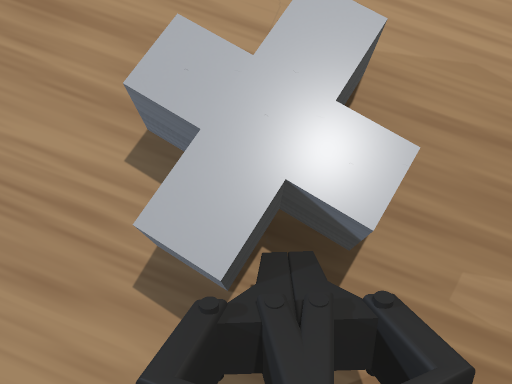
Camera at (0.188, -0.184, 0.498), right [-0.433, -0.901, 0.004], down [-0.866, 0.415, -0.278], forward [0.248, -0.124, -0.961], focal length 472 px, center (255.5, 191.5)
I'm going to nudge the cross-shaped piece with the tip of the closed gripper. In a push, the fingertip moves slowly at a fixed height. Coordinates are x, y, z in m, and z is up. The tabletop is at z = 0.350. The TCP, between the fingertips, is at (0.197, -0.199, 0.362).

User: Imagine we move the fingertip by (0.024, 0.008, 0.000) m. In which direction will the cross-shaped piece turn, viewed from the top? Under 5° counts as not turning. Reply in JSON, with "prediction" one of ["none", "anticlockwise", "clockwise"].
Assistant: {"prediction": "clockwise"}

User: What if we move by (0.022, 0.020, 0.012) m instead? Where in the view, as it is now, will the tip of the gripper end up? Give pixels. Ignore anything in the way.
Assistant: (186, 227)
